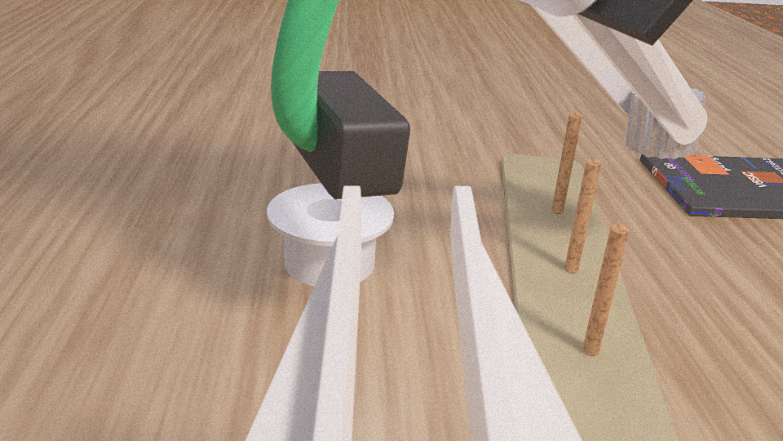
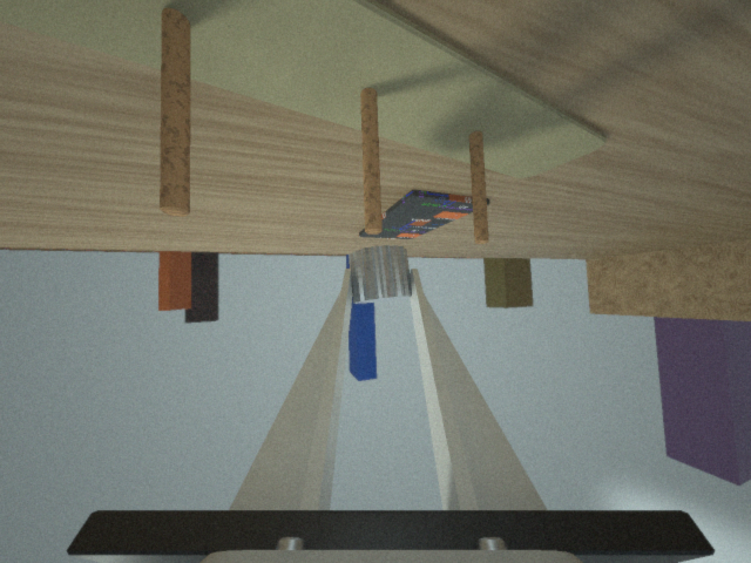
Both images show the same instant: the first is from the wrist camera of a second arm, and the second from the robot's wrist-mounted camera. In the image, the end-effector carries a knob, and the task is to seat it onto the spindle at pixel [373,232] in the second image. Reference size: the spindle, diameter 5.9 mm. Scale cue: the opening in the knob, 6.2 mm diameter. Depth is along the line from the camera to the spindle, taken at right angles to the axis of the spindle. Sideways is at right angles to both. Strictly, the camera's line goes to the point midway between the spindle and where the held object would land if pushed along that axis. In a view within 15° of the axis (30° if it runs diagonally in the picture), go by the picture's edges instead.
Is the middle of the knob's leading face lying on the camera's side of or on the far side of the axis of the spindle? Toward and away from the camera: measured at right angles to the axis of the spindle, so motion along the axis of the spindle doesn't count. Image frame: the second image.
Far side
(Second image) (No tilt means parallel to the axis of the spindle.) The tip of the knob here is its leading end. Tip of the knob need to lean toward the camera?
Yes
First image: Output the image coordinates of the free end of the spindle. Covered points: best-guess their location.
(594, 160)
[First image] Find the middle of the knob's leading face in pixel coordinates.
(660, 146)
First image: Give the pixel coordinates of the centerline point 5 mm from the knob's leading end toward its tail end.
(662, 135)
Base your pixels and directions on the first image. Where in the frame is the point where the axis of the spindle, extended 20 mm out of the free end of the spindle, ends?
(604, 112)
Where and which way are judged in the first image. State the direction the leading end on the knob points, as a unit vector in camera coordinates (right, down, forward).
[0.04, 0.90, 0.44]
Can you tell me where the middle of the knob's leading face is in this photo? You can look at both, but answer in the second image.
(377, 253)
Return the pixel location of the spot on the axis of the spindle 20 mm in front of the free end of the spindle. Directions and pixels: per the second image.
(375, 290)
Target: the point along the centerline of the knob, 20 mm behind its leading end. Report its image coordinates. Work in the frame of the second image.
(382, 294)
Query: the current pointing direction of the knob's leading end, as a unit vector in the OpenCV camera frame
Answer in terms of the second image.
[-0.11, -0.99, 0.13]
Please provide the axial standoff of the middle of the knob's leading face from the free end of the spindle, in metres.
0.0016 m
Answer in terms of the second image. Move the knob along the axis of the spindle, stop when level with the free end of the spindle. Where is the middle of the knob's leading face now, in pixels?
(377, 249)
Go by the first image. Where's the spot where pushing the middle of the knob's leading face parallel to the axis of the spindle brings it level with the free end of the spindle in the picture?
(660, 150)
